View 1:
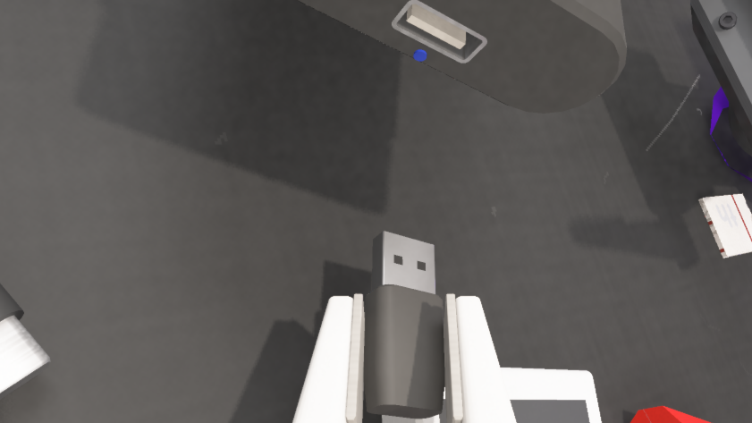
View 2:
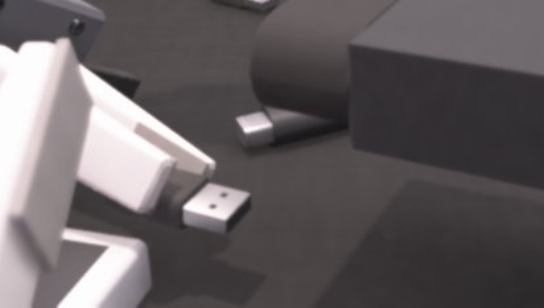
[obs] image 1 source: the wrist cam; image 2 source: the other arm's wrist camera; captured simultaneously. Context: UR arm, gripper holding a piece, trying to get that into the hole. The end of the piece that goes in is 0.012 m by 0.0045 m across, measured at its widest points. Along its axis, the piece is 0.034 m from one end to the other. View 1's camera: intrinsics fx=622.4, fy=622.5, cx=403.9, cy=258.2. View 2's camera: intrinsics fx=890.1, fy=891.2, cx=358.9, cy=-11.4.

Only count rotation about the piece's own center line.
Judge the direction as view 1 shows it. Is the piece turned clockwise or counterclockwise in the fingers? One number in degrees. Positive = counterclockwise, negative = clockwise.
-31
